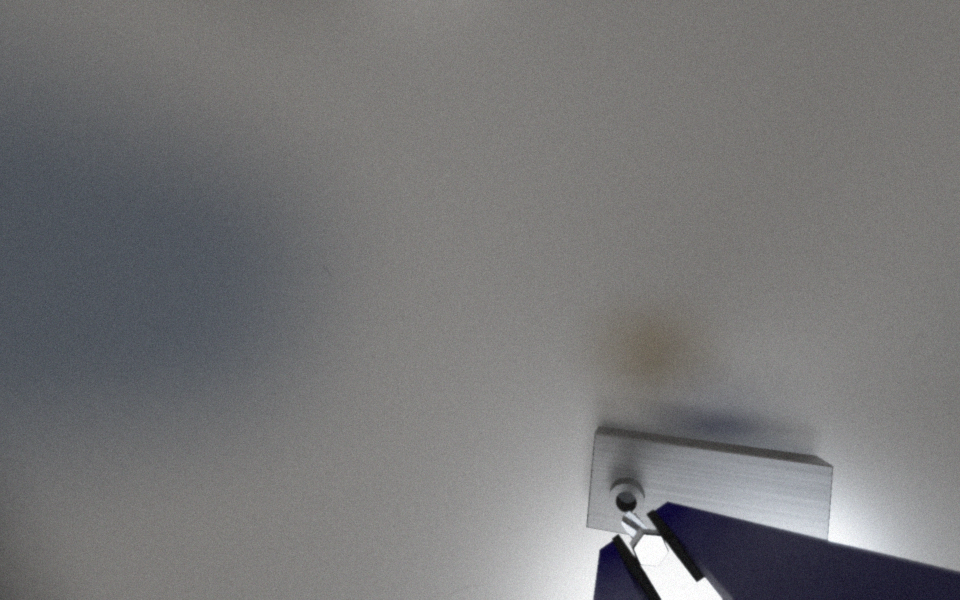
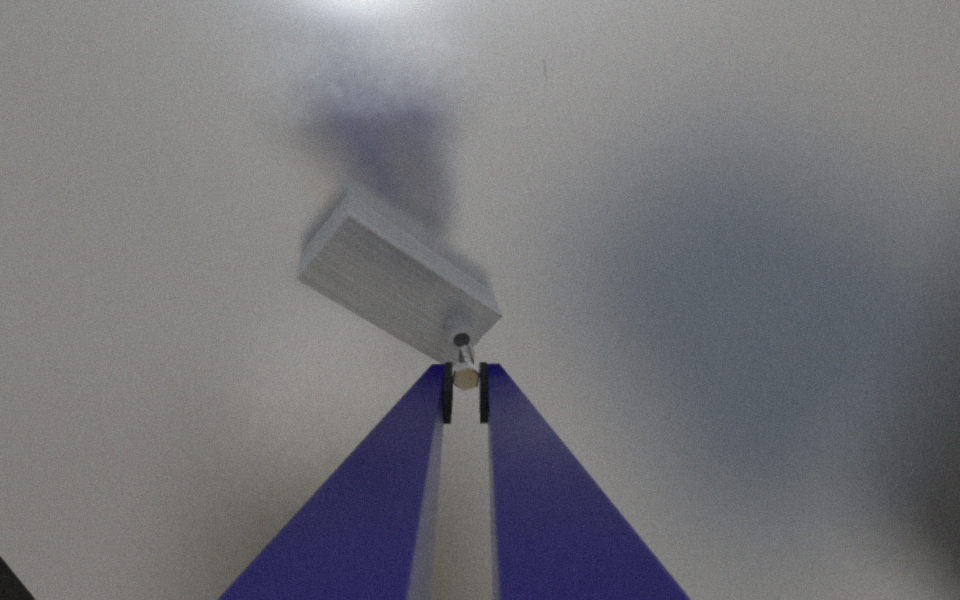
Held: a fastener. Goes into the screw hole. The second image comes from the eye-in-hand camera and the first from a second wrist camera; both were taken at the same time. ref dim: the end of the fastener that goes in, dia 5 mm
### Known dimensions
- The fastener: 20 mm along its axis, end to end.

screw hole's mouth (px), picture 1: (626, 502)
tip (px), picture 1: (630, 520)
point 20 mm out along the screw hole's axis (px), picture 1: (623, 520)
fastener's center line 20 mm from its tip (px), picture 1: (650, 550)
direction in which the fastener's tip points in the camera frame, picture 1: [0.00, 0.00, 1.00]
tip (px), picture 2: (466, 351)
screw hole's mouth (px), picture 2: (461, 339)
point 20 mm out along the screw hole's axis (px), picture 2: (471, 376)
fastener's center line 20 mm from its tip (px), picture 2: (465, 378)
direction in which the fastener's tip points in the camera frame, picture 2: [-0.01, -0.33, 0.94]
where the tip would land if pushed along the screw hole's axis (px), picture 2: (462, 333)
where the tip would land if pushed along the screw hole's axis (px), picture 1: (631, 510)

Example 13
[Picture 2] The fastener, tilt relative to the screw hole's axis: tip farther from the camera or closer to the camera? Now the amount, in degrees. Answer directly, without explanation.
farther, 14 degrees

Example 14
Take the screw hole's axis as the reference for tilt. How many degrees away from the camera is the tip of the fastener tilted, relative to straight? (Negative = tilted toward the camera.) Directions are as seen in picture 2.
14°

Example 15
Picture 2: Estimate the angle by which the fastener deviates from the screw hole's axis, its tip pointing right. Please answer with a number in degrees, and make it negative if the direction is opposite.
7

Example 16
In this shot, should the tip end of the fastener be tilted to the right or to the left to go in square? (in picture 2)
It should be tilted to the left.

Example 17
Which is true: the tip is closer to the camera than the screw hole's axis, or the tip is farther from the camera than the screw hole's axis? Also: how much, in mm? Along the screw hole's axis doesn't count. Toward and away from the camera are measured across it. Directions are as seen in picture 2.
closer, 3 mm
